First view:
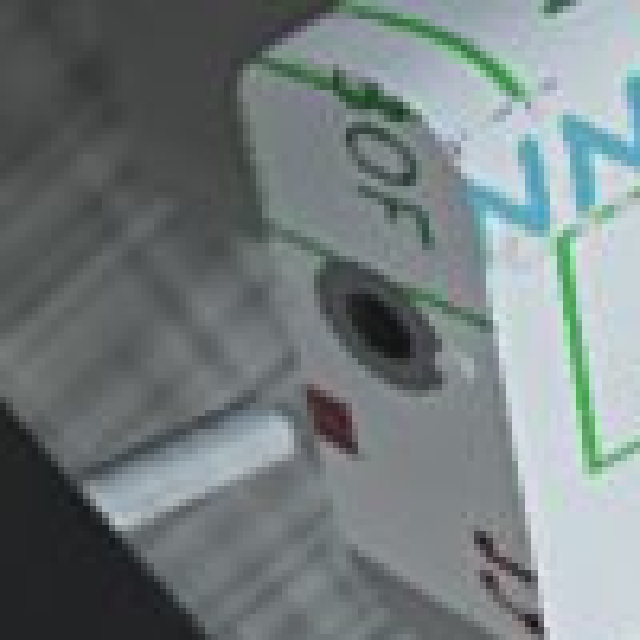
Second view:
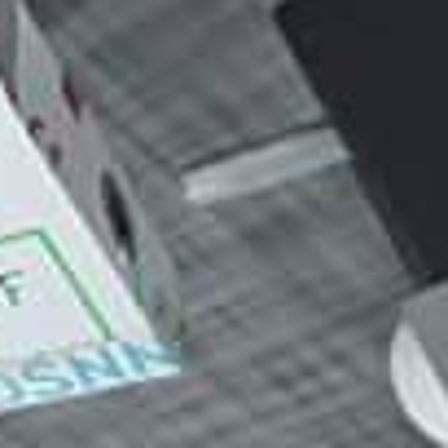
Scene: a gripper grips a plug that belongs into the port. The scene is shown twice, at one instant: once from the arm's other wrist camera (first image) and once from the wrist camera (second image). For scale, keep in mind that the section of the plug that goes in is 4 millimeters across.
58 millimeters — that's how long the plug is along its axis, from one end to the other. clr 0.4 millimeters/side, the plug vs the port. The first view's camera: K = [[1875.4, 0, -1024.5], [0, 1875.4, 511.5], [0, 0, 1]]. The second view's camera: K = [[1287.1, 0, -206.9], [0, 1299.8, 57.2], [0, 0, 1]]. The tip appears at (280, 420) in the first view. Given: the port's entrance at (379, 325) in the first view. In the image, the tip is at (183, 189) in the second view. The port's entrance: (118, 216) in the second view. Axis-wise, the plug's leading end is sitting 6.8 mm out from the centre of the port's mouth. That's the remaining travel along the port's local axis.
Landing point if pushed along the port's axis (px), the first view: (394, 354)
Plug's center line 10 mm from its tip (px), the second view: (293, 152)
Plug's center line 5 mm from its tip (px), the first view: (191, 460)

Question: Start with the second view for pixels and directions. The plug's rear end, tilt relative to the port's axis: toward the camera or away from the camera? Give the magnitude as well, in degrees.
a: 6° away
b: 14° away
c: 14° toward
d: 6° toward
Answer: a
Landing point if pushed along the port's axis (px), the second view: (111, 209)
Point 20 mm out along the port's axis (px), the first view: (50, 515)

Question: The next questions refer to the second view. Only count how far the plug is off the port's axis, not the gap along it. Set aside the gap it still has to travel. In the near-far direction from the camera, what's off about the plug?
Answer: It's too near the camera.

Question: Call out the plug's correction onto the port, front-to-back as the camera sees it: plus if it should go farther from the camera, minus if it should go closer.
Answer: +1.7 mm
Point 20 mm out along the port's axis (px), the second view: (336, 156)

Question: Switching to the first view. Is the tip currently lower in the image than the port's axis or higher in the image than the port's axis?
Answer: Lower
